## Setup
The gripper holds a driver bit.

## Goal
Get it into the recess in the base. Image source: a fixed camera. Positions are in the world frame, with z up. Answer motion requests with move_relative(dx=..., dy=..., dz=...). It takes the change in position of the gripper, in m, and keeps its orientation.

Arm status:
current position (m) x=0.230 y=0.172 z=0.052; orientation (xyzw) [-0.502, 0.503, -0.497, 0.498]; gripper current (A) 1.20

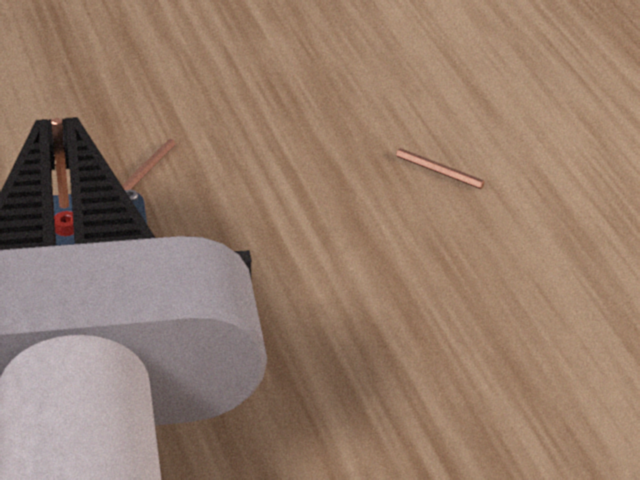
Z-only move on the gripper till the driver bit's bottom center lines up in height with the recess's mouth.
move_relative(dx=0.000, dy=0.000, dz=-0.009)
